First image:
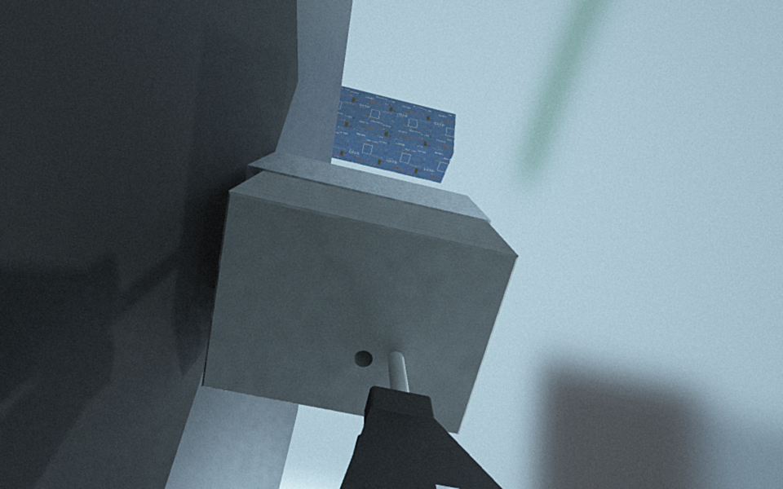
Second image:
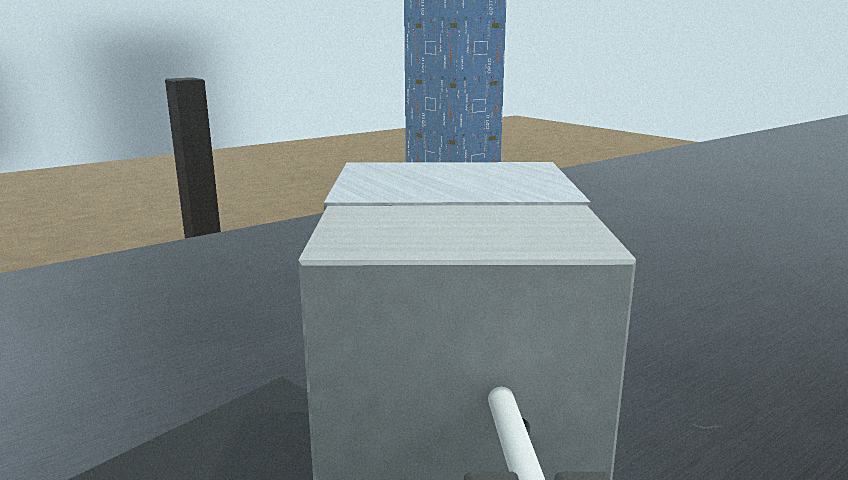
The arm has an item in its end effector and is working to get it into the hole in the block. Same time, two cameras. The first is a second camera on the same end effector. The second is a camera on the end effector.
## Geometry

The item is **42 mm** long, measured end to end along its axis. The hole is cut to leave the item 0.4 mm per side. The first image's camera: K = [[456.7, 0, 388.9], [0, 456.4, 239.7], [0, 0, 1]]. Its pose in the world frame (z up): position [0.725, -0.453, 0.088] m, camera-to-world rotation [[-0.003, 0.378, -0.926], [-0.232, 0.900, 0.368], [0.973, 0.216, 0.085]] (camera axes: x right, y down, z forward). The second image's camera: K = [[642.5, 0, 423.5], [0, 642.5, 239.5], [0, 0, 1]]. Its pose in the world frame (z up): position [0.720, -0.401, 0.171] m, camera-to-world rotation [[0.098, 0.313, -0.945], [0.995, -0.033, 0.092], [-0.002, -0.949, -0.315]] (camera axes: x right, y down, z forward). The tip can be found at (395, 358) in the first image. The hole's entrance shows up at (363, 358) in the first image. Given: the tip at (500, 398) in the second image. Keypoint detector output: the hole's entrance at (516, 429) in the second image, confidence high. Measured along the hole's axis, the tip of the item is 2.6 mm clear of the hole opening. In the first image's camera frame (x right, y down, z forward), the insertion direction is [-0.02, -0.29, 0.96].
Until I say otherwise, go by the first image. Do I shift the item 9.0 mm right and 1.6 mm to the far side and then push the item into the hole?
No. That move goes the wrong way. Swing the item's back end 2.6° left and 3.6° to the near side, pivoting on its tip. Shift the item 9.0 mm left and 1.6 mm to the far side. Then push it straight in.
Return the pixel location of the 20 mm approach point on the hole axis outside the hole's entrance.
(360, 403)
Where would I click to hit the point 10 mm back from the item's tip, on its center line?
(398, 381)
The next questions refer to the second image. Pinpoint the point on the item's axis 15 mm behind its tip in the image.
(516, 445)
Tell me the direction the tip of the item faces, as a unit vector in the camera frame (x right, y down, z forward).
[-0.05, -0.26, 0.96]
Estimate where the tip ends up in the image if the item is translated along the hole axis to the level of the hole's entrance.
(499, 390)
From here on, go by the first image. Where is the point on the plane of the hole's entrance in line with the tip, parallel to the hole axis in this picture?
(395, 353)
